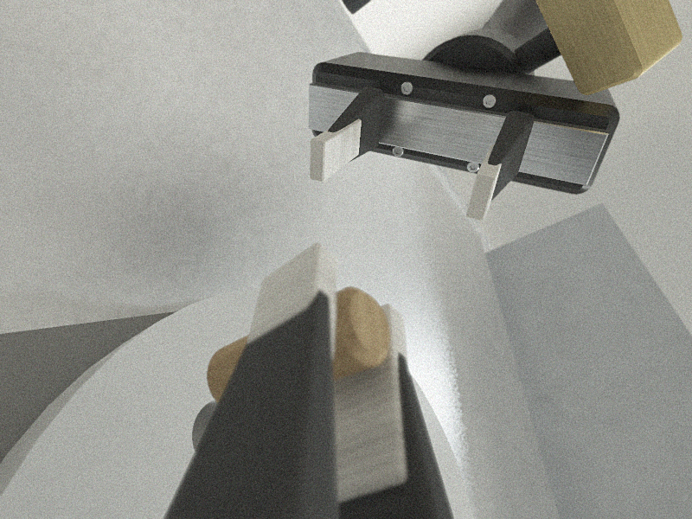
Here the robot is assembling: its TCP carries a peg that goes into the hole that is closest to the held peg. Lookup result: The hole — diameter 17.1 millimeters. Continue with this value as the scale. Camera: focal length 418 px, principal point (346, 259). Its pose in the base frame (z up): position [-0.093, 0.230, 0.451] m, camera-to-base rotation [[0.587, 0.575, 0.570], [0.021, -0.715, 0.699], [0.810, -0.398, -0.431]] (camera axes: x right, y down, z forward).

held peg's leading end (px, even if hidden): (231, 379)
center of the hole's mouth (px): (222, 433)
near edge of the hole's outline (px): (193, 445)
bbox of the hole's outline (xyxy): [192, 399, 250, 471]
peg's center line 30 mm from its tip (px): (341, 334)
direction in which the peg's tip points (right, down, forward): [-0.75, 0.40, 0.53]
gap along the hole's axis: 25 mm
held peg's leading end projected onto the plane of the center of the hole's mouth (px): (167, 405)
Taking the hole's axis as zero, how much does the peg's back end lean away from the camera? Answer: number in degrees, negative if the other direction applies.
0
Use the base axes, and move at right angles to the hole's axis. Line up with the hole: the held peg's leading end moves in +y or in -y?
-y
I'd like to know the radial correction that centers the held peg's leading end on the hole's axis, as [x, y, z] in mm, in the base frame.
[16.2, -1.4, 1.4]
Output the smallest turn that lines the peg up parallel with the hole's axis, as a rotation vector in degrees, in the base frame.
[0, 0, 0]
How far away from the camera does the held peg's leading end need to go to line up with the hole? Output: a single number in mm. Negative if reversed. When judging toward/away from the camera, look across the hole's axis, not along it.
12
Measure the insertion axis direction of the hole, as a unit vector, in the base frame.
[0.09, 0.07, -0.99]
